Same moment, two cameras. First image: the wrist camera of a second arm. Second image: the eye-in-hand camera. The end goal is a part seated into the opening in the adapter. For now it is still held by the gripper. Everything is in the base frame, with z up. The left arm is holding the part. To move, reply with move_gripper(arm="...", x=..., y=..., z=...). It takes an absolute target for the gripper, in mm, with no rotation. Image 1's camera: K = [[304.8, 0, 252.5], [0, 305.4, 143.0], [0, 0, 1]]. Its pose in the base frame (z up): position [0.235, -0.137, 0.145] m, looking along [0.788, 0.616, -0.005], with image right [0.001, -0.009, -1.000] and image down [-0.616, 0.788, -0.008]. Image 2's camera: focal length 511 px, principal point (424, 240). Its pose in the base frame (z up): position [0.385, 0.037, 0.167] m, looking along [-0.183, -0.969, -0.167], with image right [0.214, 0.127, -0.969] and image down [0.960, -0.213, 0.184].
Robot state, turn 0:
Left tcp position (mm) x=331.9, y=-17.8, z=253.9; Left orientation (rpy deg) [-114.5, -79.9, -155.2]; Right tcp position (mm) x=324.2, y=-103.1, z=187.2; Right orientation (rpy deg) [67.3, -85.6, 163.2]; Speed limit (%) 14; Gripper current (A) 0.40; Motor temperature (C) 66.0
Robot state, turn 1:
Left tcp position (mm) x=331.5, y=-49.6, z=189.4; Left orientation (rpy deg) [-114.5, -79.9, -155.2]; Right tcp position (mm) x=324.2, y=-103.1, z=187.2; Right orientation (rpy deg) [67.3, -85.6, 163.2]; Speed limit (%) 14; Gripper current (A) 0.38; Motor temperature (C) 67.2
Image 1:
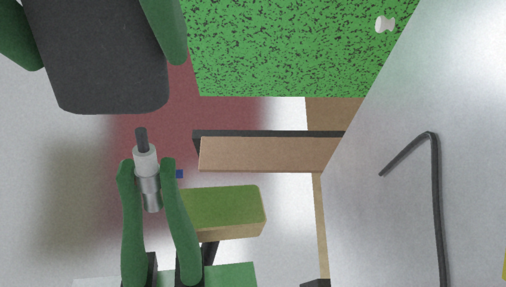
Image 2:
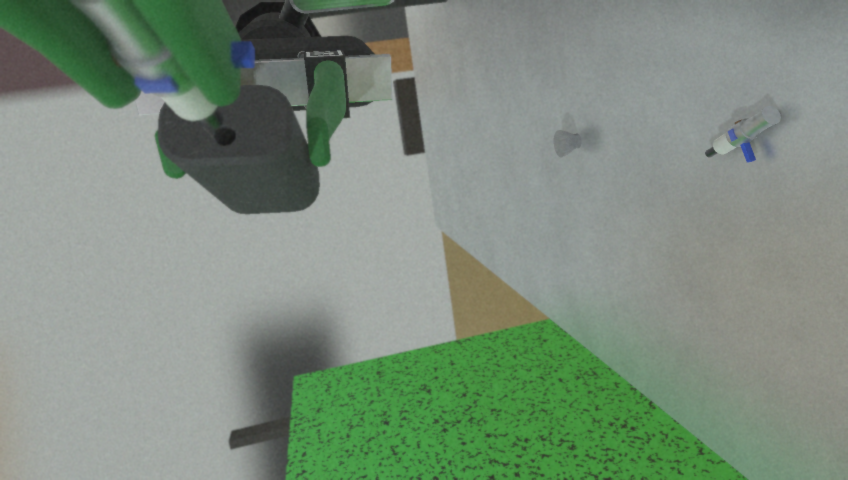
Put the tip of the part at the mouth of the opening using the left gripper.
move_gripper(arm="left", x=326.5, y=-68.2, z=190.7)

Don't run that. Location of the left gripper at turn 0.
x=331.9, y=-17.8, z=253.9

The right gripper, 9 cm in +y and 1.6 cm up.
move_gripper(arm="right", x=324.2, y=-13.1, z=203.2)
